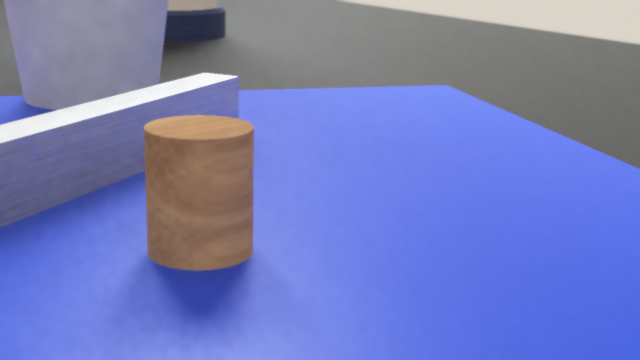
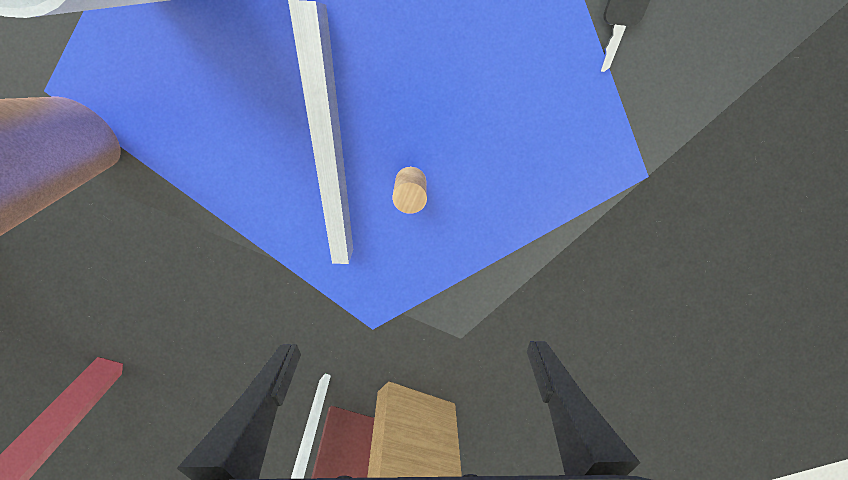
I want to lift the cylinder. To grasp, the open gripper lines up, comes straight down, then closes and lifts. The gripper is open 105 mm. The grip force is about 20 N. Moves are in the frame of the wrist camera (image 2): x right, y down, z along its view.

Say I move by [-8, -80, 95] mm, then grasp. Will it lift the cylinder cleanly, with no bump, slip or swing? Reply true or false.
false

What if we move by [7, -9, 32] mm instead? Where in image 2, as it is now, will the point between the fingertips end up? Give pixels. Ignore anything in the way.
[428, 311]

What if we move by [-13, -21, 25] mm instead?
[391, 292]

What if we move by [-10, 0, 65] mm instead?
[402, 312]

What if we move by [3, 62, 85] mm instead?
[422, 388]
